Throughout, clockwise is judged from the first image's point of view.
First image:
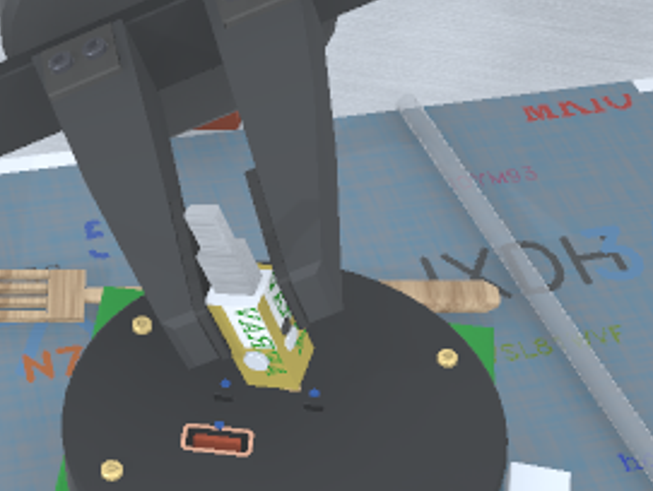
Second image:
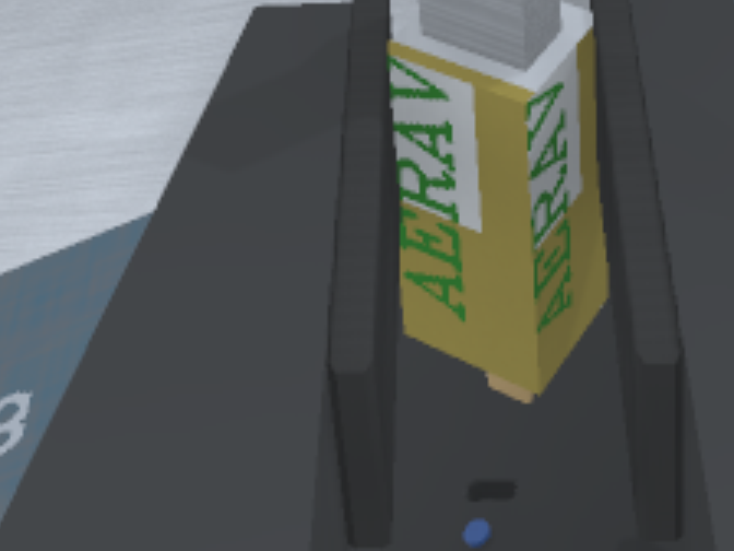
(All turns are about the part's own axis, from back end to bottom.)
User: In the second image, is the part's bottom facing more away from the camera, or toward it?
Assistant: Away

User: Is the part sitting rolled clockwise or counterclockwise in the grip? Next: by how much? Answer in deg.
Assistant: 32 deg clockwise
